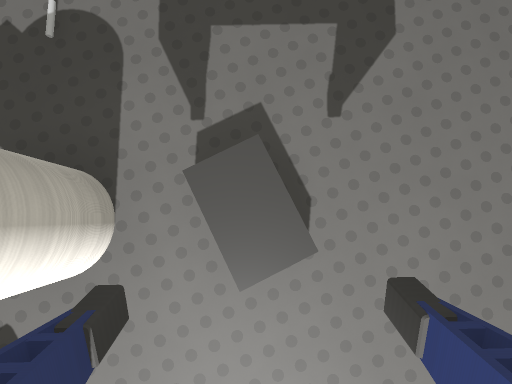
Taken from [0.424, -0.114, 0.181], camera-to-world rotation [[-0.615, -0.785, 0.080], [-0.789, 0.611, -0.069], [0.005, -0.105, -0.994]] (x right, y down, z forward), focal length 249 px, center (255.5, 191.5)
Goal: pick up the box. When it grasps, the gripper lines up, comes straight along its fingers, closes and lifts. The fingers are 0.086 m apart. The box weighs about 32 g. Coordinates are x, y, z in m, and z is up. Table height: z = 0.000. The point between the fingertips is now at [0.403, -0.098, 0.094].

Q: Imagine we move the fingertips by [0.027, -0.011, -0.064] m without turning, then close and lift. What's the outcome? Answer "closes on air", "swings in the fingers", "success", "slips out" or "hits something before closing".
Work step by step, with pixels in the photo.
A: Open fingertips: [171, 217] and [314, 214]
Their height above the table: 0.030 m
Way in: clear.
The fingers overlap it by 0.002 m from their tips.
They meet a corner or a slope.
That's too steep for friction to hold.
Answer: slips out

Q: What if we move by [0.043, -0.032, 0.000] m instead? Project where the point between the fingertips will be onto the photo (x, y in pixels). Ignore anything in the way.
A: [254, 142]

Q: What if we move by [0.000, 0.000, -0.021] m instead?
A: [256, 282]

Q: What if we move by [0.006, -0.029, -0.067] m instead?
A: [286, 225]

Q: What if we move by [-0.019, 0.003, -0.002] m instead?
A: [285, 348]

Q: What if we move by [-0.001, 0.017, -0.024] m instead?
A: [226, 308]

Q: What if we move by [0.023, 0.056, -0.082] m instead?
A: [166, 285]

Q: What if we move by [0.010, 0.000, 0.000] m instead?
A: [239, 275]
